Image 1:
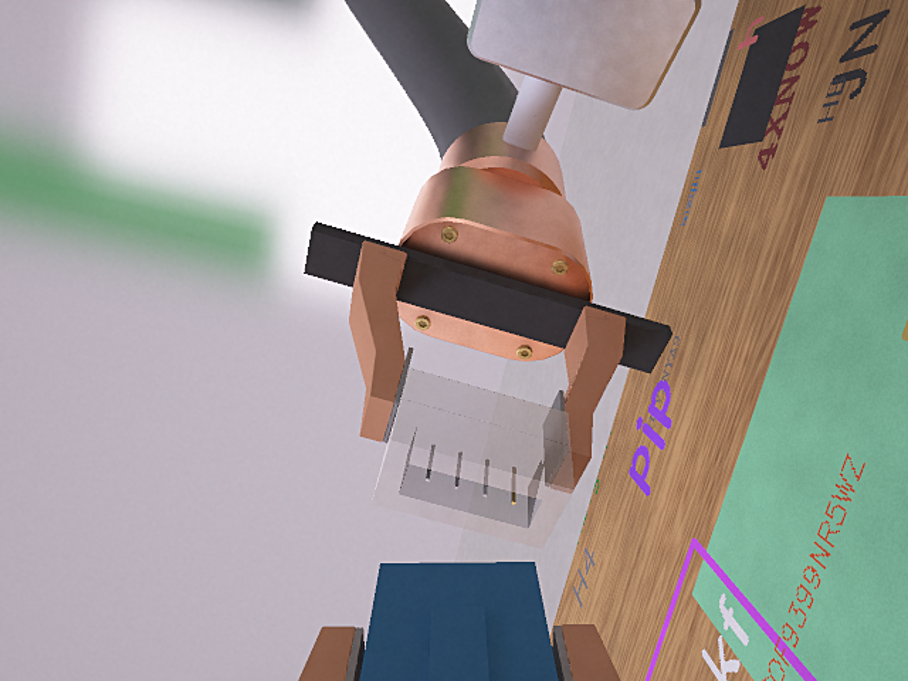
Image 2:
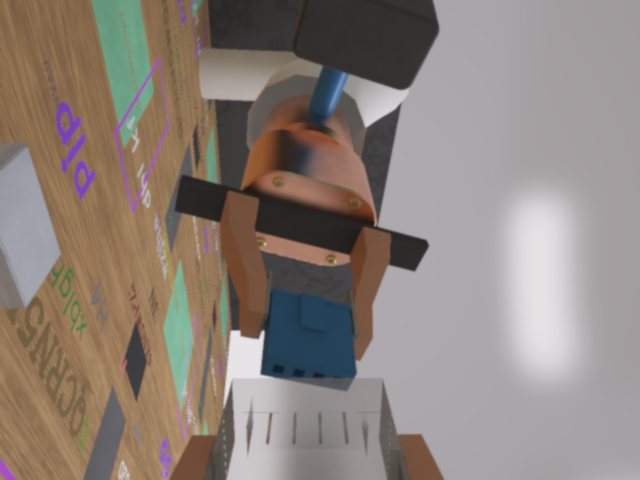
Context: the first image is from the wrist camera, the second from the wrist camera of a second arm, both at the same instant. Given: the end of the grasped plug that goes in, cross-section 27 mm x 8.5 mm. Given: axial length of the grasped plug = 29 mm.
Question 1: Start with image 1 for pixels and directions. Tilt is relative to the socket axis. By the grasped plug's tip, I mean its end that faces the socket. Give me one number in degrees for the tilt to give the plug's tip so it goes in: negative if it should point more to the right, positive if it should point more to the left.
-4°
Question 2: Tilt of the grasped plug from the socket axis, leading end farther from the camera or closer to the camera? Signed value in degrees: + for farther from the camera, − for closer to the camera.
+16
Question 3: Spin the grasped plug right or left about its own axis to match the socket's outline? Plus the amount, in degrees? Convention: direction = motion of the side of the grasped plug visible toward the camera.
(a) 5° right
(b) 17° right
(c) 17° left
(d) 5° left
b
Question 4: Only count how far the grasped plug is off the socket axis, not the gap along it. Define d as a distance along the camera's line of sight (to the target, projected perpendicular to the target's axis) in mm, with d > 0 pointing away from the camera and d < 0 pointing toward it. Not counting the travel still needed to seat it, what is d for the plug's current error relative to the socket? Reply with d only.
2
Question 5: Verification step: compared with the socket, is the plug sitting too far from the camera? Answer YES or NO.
YES
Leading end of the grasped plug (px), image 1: [457, 582]
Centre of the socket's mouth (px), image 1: [470, 497]
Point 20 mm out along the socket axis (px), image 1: [461, 582]
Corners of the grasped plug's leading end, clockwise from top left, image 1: [380, 562], [534, 560], [533, 601], [382, 603]
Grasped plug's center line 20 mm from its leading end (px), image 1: [458, 669]
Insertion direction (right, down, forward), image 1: [0.09, -0.54, 0.84]
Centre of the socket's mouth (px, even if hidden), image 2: [307, 409]
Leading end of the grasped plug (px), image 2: [308, 375]
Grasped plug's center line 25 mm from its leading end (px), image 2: [308, 315]
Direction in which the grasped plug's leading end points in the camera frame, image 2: [0.03, 0.56, -0.83]
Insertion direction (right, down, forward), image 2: [0.02, 0.30, -0.95]
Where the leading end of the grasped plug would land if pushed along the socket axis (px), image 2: [308, 417]
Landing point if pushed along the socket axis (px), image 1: [465, 504]
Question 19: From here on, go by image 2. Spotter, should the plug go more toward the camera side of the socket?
Yes
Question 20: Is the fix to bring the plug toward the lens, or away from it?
Toward the lens, 2 mm.
